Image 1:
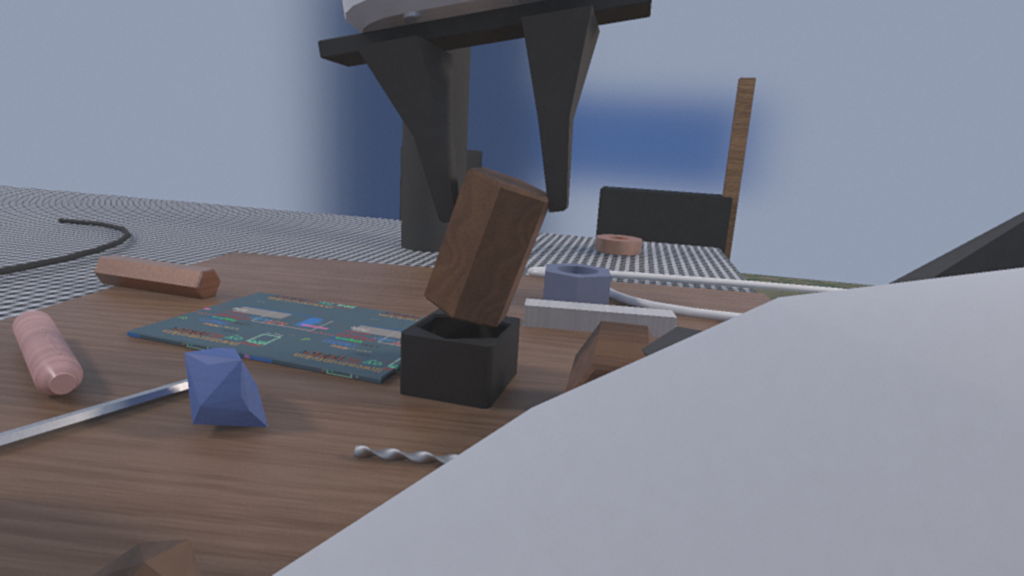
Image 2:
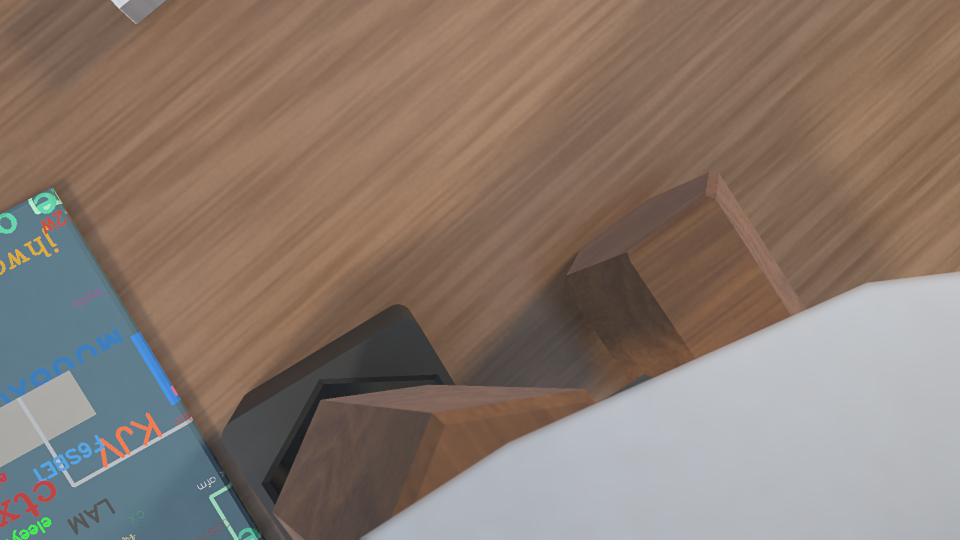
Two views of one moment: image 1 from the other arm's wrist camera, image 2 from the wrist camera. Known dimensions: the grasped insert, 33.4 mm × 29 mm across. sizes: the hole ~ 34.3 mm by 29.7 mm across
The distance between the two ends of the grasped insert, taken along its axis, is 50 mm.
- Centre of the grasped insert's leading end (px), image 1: (465, 308)
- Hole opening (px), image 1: (463, 325)
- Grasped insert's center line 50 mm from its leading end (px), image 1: (512, 181)
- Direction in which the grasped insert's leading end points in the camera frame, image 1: [-0.35, 0.89, 0.28]
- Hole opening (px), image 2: (381, 477)
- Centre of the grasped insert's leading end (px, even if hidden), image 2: (384, 489)
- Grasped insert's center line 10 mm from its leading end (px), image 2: (405, 498)
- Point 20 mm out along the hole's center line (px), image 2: (386, 521)
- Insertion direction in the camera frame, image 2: [-0.15, -0.06, 0.99]
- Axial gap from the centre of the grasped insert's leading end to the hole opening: 0.0068 m
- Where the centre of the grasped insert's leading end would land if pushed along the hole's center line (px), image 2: (382, 476)
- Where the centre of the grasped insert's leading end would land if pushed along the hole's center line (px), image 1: (464, 325)
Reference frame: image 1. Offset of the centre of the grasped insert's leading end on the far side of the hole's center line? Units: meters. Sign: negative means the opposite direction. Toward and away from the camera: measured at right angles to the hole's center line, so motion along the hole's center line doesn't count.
-0.0001
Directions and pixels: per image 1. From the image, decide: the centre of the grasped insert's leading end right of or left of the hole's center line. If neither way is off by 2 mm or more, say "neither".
neither
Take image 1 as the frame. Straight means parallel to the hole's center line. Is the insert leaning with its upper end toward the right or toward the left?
Its upper end is leaning toward the right.
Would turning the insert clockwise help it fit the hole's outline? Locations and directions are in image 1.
Yes.
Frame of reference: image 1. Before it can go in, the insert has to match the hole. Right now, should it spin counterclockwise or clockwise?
clockwise
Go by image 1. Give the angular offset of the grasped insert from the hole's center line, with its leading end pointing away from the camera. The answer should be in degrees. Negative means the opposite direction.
5
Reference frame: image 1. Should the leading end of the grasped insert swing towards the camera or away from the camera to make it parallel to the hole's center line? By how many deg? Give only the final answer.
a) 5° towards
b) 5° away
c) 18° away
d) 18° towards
a
